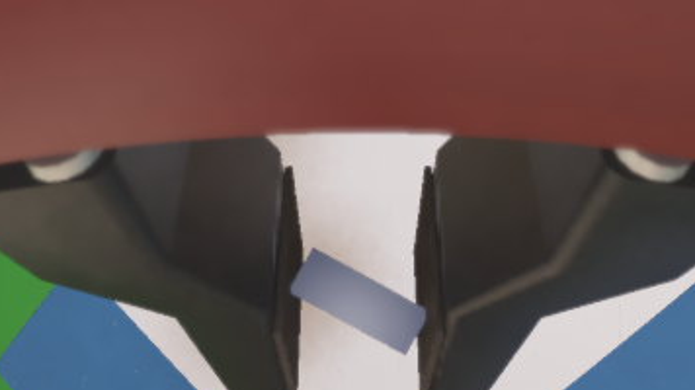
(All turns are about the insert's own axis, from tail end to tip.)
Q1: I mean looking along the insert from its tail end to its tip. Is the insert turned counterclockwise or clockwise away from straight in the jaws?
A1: Clockwise
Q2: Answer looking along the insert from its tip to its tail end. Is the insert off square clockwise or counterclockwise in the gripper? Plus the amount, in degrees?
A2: Counterclockwise, 29°
